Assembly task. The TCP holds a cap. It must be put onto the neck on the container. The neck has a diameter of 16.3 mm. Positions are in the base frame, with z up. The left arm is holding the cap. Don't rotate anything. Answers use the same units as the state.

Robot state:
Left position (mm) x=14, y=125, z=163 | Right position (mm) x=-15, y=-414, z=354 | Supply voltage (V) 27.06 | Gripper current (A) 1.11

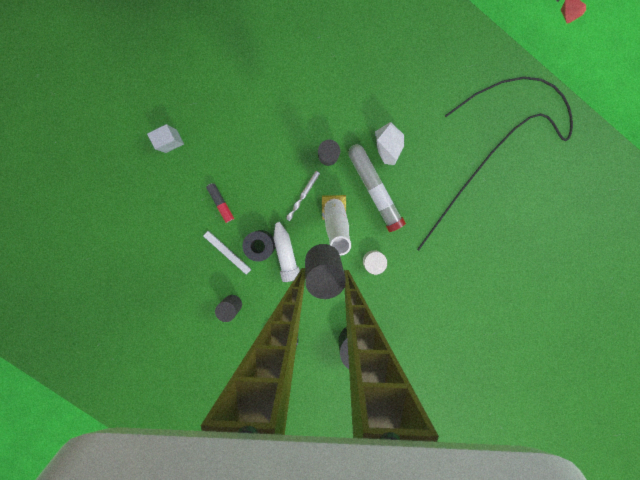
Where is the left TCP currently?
x=14, y=125, z=163
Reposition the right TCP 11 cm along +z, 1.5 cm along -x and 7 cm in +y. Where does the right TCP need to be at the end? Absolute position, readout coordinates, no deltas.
x=-30, y=-344, z=464
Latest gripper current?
1.11 A
